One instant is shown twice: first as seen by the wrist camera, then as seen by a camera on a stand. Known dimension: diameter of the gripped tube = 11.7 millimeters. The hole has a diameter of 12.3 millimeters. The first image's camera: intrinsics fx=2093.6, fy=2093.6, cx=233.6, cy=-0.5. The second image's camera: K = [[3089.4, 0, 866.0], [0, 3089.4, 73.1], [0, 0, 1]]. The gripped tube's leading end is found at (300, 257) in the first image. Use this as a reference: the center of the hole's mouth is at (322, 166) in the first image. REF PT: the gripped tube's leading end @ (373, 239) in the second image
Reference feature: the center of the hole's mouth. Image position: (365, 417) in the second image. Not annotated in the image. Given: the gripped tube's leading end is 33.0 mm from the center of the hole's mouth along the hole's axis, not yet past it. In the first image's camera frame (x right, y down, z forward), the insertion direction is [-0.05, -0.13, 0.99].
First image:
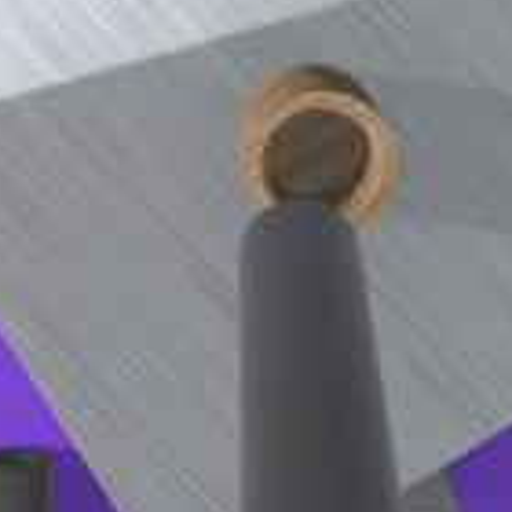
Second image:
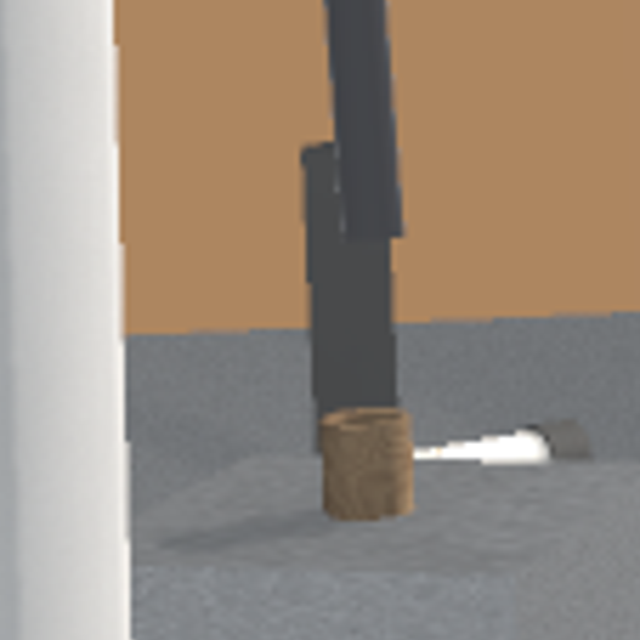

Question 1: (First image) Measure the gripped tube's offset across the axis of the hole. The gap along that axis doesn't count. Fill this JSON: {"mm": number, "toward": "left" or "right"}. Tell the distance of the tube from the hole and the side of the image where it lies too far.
{"mm": 5.0, "toward": "left"}
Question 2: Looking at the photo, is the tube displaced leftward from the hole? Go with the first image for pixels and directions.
Yes
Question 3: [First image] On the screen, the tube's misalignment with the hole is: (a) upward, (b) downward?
(b) downward
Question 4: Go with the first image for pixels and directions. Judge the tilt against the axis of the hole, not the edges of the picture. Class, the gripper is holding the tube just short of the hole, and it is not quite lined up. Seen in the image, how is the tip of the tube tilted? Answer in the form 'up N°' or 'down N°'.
up 7°
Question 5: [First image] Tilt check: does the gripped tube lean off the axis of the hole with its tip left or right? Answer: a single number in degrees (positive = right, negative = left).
3
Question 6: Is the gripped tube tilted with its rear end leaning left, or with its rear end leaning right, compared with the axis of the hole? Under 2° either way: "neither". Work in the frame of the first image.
left
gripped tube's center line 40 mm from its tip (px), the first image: (316, 447)
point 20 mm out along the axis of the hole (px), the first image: (339, 207)
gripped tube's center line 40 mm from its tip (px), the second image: (357, 28)
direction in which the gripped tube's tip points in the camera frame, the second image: [0.08, 1.00, -0.02]
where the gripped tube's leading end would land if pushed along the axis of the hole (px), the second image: (381, 411)
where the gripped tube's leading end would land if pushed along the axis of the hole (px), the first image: (276, 181)
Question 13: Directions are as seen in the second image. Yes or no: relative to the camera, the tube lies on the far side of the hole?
Yes
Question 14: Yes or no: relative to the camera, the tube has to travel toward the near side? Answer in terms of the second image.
Yes
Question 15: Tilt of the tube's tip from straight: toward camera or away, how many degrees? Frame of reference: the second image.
Toward, 7°
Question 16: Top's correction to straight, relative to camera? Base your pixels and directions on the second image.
7° toward the camera.
